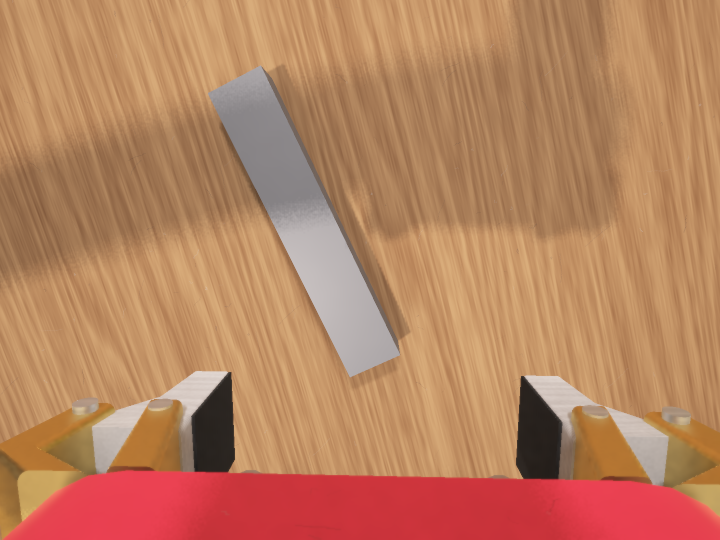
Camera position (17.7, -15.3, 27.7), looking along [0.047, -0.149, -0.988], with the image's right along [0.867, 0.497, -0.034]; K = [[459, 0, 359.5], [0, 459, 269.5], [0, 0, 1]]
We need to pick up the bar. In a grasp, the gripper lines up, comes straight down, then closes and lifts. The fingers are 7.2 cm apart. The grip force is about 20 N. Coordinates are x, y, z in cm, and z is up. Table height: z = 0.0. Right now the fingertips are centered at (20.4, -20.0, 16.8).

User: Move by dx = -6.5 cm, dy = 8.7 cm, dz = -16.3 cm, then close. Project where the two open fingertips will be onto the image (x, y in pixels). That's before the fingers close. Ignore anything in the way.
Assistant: (290, 106) and (416, 105)

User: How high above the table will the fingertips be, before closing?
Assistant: 0.5 cm

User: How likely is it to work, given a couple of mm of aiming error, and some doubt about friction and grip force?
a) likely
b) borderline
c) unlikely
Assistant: c

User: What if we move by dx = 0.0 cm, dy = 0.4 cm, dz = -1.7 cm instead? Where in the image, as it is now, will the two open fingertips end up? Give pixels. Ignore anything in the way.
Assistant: (257, 378) and (507, 381)

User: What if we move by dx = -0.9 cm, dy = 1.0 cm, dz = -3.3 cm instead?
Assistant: (255, 330) and (480, 333)

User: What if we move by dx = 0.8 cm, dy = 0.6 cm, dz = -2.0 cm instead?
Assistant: (286, 381) and (531, 385)

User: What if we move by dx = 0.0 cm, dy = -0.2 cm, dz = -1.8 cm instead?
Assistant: (249, 392) and (496, 396)

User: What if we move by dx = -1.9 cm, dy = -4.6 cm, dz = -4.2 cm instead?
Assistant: (164, 438) and (365, 442)

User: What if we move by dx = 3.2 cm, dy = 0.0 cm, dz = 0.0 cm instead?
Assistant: (342, 475) and (625, 481)

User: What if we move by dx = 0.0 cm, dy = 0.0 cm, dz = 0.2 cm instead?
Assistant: (231, 418) and (520, 423)

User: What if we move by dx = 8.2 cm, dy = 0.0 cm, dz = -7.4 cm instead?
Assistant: (456, 427) and (629, 430)
